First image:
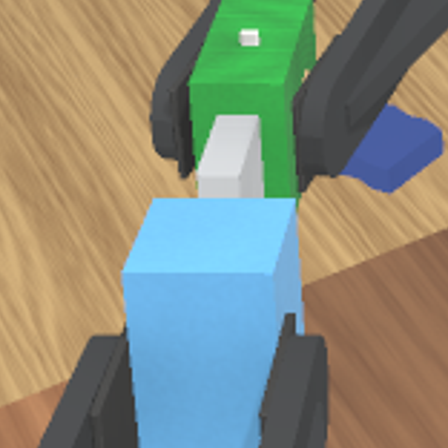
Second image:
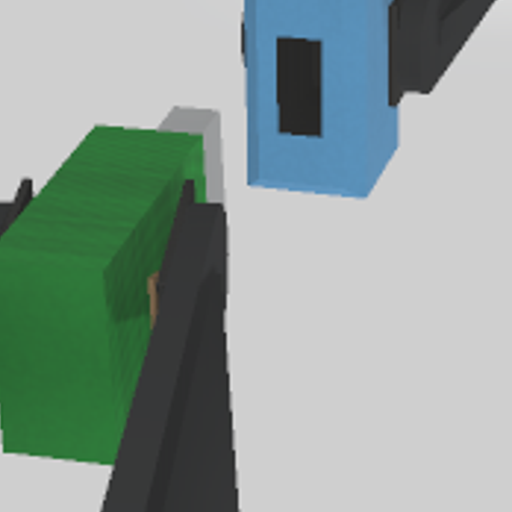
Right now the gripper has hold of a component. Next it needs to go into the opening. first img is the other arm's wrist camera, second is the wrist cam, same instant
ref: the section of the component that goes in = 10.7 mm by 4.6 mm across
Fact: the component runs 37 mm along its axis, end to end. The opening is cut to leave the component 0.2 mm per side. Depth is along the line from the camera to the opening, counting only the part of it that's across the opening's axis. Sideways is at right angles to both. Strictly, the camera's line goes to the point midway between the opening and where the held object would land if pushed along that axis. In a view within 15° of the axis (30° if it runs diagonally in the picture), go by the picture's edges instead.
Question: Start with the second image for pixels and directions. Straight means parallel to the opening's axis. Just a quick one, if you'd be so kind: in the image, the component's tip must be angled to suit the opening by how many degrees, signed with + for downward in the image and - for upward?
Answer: +3°

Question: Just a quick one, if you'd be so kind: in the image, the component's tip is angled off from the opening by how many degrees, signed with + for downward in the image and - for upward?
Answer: -3°

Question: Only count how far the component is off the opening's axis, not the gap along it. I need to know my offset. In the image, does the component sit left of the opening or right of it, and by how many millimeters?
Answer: Left of it, 4.6 mm
